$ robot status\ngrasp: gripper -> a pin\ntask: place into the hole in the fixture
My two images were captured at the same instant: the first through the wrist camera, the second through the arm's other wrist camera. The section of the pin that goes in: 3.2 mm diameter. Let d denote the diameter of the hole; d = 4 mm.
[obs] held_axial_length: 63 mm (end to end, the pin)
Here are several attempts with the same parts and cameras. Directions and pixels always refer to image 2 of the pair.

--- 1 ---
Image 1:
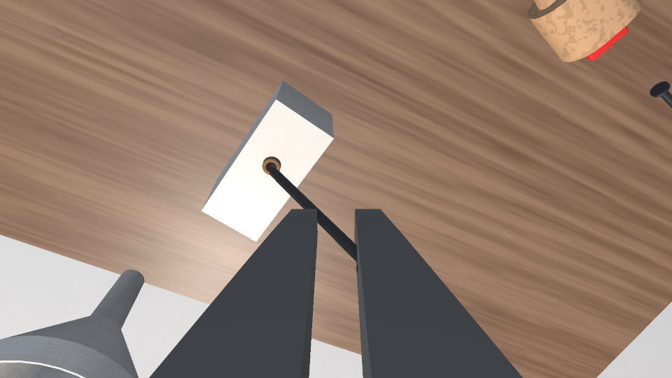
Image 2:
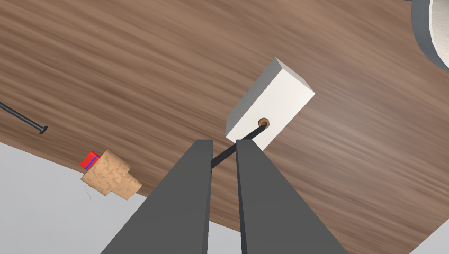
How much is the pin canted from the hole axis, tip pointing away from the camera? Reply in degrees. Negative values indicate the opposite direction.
14
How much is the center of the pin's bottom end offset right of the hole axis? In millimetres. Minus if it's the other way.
0.9
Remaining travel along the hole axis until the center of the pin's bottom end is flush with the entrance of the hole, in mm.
0.4 mm

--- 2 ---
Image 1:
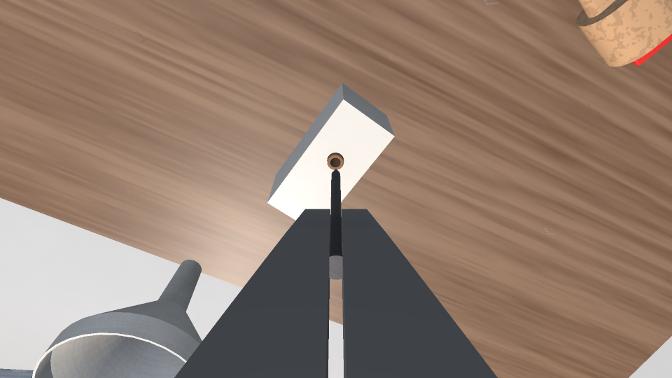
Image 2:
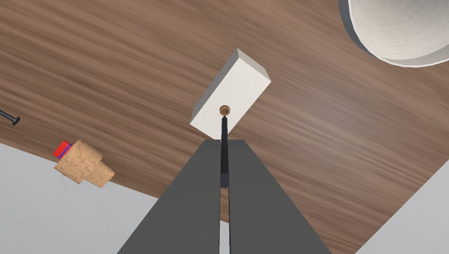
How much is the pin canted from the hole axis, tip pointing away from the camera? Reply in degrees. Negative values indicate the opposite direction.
0
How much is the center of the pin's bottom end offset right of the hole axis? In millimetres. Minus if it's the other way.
-0.1
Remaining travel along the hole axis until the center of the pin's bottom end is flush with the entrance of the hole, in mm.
6.8 mm
